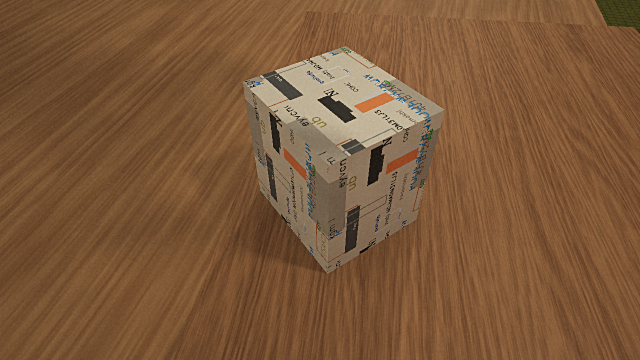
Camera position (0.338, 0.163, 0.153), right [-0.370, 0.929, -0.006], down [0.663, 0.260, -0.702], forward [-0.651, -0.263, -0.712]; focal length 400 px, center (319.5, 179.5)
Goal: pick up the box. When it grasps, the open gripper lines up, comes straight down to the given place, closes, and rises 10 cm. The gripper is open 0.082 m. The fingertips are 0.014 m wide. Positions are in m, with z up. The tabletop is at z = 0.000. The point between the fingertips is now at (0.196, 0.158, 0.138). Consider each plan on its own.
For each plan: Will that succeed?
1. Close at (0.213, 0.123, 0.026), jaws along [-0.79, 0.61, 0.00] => Yes.
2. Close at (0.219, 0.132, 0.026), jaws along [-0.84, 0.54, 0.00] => Yes.
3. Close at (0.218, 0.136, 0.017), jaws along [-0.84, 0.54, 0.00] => Yes.
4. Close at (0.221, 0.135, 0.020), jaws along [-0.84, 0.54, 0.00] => Yes.
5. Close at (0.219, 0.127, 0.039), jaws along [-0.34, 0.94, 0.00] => Yes.
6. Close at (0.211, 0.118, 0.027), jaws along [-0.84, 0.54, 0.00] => Yes.
